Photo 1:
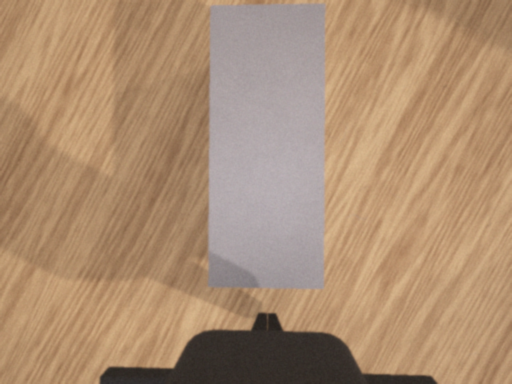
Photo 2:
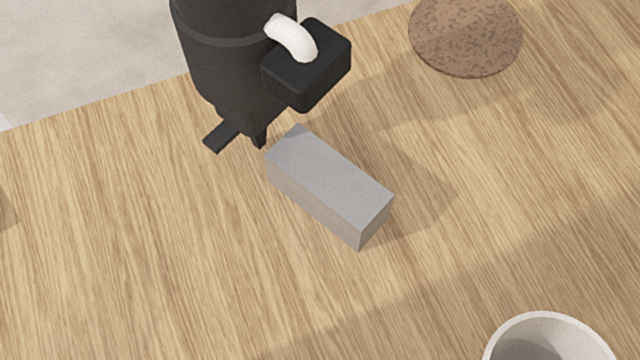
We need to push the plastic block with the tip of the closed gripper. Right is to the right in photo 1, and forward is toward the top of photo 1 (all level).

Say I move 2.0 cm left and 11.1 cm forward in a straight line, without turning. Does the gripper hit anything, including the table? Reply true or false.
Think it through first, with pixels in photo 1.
Path of the gripper's tip: (267, 320) to (223, 73)
Height above the table: 0.4 cm to 0.4 cm
After 2.1 cm, a finger hits the plastic block at (251, 286).
Answer: true
